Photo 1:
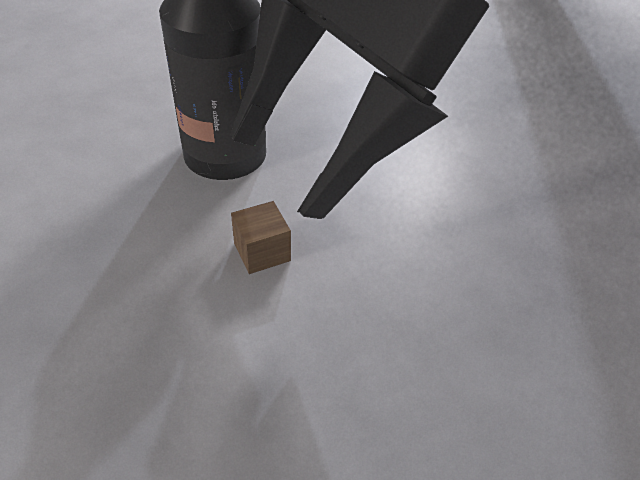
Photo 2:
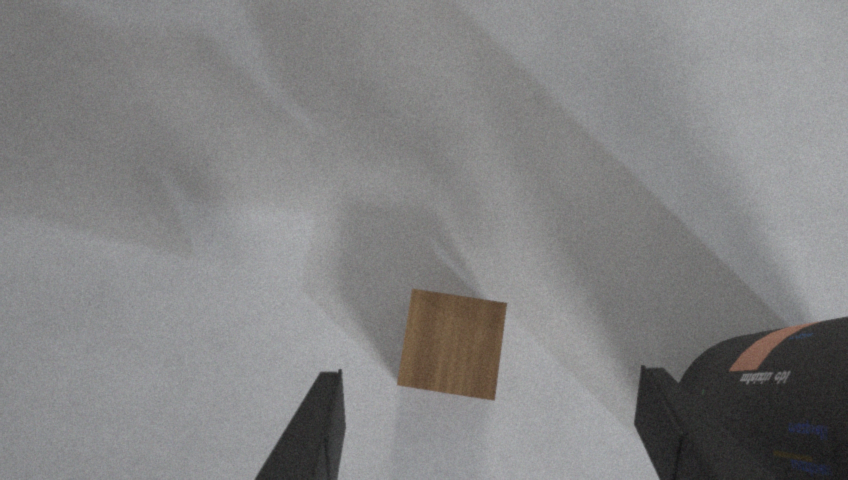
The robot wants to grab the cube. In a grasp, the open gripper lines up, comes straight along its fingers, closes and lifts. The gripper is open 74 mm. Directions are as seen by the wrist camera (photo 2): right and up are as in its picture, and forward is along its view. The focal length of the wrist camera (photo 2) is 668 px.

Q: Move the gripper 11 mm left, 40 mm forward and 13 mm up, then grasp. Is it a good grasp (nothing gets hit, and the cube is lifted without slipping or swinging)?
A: Yes
